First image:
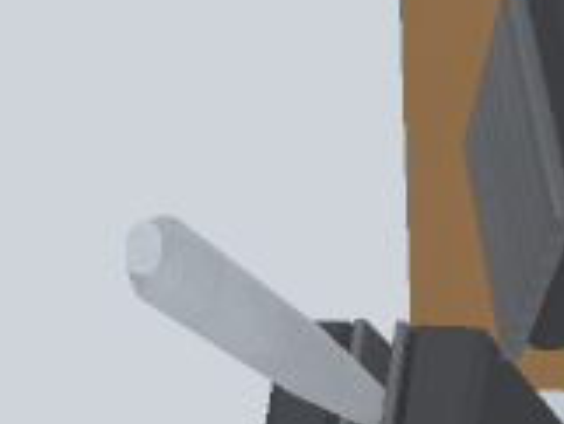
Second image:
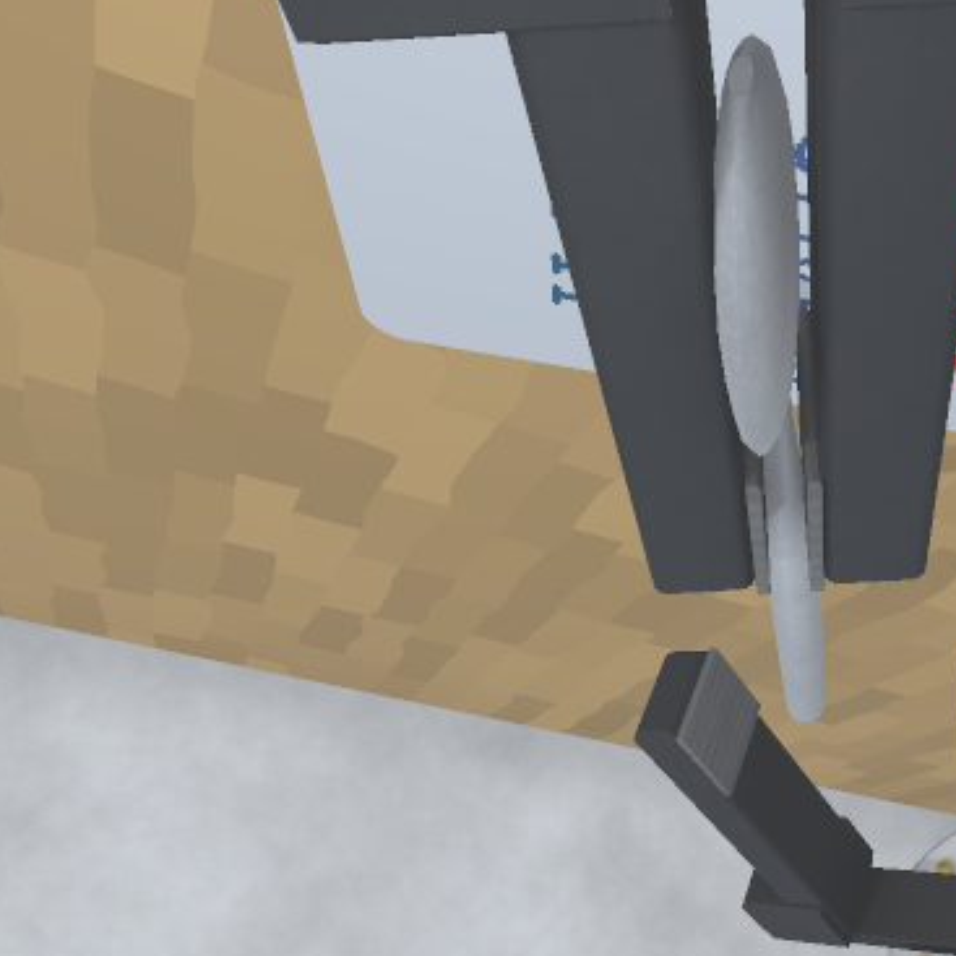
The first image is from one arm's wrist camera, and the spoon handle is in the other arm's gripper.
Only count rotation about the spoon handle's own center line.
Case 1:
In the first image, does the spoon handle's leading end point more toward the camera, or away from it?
Toward
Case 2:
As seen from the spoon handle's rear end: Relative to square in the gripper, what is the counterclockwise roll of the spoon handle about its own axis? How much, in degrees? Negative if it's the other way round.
-8
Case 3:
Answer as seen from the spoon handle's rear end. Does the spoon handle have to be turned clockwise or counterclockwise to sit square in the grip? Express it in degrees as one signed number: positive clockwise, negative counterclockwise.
-8
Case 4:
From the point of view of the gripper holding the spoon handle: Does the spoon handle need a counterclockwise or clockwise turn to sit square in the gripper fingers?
Counterclockwise
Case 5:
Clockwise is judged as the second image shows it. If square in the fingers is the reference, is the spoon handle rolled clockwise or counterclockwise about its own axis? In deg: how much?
Clockwise, 8°
